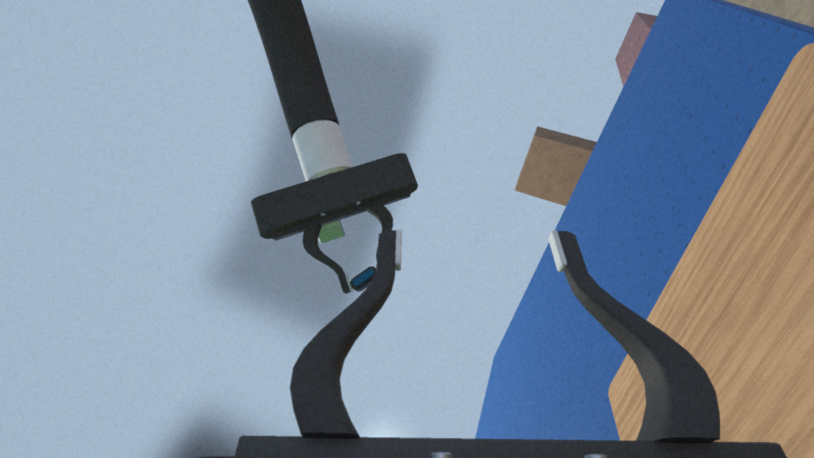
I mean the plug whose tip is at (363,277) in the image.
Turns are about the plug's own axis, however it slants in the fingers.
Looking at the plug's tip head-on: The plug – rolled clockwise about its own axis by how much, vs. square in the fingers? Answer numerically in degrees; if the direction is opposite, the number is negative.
-17
